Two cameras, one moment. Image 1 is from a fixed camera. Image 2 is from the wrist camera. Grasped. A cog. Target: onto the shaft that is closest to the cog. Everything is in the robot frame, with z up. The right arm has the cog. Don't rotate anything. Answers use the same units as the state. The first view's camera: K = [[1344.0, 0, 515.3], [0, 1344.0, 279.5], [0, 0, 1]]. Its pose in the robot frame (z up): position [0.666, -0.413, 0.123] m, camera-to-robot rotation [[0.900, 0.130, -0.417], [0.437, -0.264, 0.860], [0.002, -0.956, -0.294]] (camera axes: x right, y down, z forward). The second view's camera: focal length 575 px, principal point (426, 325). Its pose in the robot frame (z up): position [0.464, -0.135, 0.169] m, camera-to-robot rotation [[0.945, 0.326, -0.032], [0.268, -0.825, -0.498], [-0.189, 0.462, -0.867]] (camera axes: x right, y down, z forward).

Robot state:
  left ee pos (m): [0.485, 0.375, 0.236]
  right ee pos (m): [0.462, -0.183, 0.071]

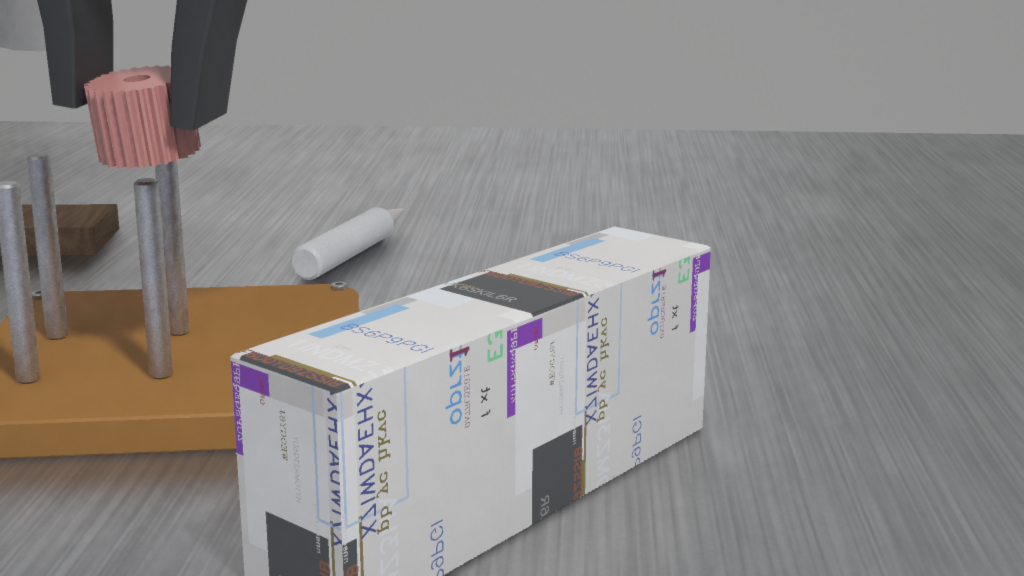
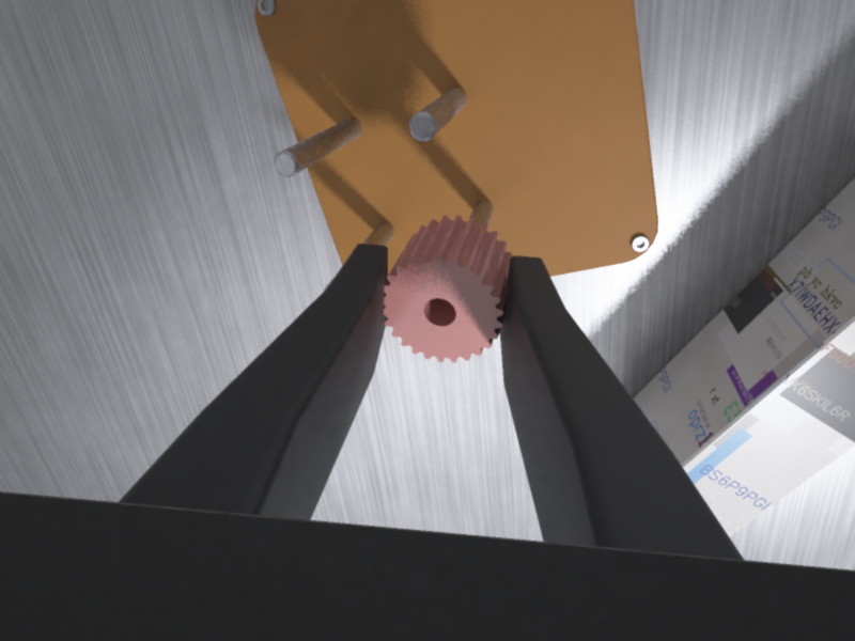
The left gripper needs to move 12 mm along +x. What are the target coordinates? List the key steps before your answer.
Now at [0.485, 0.375, 0.236]
Move by [0.012, 0.000, 0.000]
x: 0.485 + 0.012 = 0.497
y: 0.375 + 0.000 = 0.375
z: 0.236 + 0.000 = 0.236
Answer: [0.497, 0.375, 0.236]

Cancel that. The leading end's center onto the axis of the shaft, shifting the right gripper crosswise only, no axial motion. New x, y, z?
[0.463, -0.186, 0.071]
